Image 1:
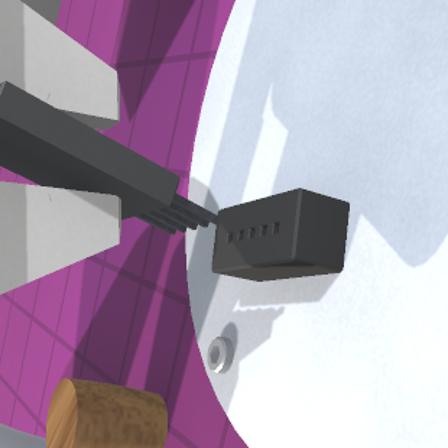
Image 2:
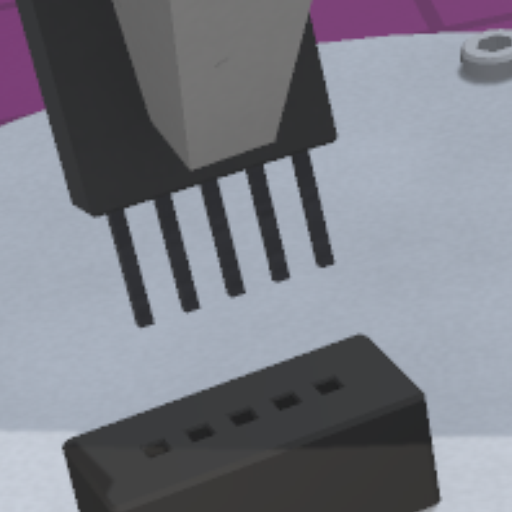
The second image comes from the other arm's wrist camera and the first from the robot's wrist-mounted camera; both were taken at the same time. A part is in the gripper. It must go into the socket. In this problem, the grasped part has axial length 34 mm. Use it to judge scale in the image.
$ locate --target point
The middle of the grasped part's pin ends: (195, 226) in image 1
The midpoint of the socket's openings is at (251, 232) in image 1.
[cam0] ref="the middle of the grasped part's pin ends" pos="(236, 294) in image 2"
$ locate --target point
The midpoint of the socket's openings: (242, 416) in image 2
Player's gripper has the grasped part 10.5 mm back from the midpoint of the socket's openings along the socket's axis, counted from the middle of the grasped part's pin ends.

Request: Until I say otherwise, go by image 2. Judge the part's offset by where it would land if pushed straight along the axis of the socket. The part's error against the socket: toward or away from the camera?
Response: Toward
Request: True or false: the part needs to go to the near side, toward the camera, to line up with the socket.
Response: False
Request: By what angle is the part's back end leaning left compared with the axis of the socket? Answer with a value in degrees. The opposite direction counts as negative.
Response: 3
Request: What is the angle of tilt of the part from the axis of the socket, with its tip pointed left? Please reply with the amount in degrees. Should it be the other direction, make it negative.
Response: -3
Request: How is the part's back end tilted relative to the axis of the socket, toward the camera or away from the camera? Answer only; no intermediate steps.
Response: Away
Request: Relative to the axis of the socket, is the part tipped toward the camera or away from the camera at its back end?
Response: Away
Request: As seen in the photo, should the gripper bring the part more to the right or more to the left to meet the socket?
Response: It should bring it more to the left.
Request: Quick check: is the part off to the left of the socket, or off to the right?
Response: It's off to the right.
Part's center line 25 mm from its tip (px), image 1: (43, 147)
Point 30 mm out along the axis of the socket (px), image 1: (71, 189)
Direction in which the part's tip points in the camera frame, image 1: [0.76, 0.34, 0.55]
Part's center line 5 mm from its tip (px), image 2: (219, 225)
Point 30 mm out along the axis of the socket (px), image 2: (164, 31)
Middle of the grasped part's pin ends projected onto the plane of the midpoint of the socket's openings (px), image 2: (261, 420)
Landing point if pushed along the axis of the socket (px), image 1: (253, 240)
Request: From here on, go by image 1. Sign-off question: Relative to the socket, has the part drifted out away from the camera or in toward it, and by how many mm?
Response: In toward the camera, 1 mm
